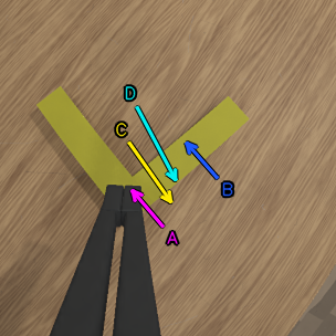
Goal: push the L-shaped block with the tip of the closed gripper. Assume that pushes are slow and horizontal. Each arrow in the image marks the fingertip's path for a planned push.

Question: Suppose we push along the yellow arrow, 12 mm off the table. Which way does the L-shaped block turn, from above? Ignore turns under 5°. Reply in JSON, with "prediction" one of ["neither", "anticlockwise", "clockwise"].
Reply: {"prediction": "neither"}
